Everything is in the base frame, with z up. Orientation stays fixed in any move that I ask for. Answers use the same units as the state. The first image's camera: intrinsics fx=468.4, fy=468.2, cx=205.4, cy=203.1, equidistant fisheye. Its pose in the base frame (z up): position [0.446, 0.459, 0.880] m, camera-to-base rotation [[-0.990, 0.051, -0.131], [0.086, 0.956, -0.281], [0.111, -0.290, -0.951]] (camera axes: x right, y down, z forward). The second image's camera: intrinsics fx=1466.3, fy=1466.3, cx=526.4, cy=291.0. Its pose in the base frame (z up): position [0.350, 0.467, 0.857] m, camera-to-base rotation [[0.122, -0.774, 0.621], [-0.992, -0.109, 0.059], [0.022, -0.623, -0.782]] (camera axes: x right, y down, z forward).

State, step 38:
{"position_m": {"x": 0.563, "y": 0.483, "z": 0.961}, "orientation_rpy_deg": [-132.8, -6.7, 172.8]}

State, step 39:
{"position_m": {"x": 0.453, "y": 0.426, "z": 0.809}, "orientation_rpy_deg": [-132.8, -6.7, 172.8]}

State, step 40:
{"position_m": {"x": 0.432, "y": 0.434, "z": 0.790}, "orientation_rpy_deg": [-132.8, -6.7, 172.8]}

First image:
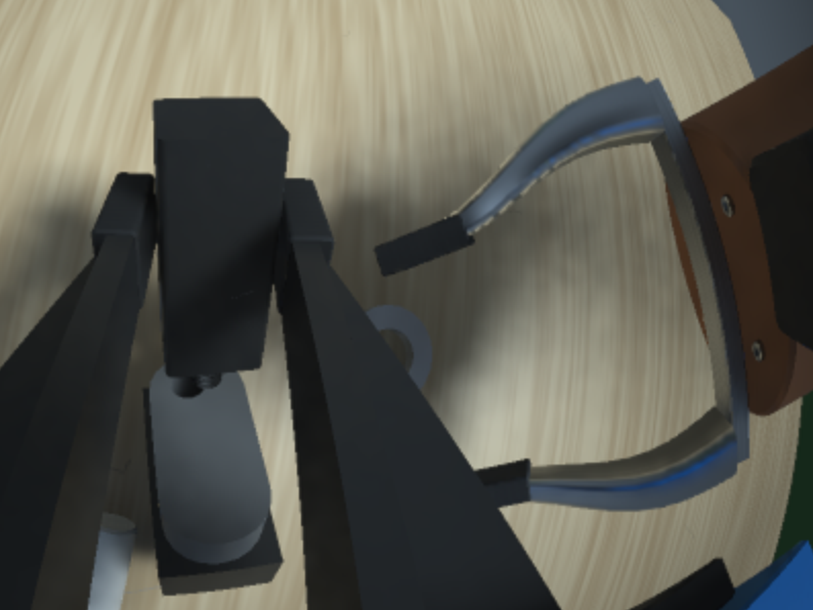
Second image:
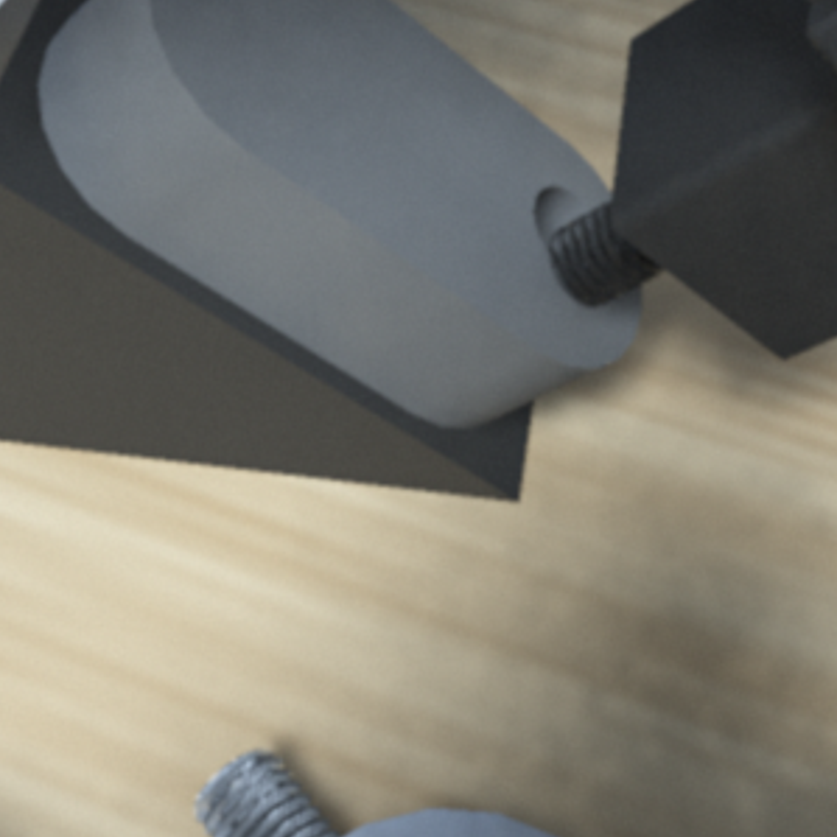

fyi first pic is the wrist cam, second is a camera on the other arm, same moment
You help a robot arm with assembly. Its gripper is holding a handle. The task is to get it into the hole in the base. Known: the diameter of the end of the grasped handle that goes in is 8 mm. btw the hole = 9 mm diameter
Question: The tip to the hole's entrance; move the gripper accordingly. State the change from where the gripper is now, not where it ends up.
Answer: {"x": 0.005, "y": 0.001, "z": -0.001}
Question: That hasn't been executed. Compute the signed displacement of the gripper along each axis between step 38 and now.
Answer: {"x": -0.131, "y": -0.049, "z": -0.171}
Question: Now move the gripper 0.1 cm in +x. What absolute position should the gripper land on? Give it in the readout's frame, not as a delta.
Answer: {"x": 0.433, "y": 0.434, "z": 0.790}
